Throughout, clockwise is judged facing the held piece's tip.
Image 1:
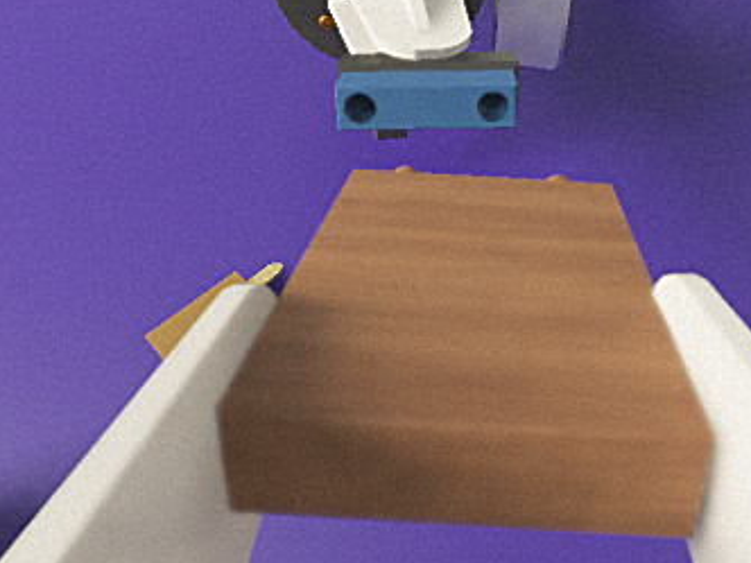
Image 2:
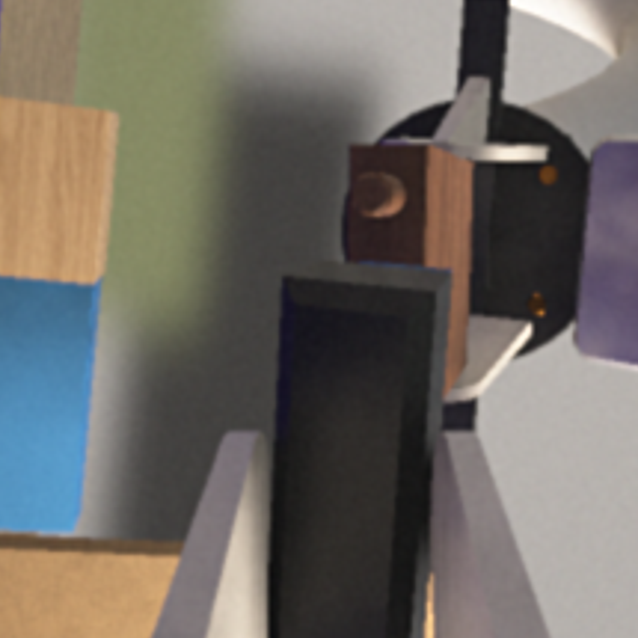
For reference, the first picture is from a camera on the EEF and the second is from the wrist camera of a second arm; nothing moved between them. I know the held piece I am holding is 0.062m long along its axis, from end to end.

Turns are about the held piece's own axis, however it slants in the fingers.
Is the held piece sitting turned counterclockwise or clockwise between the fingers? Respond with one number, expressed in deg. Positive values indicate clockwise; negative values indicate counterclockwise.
-3
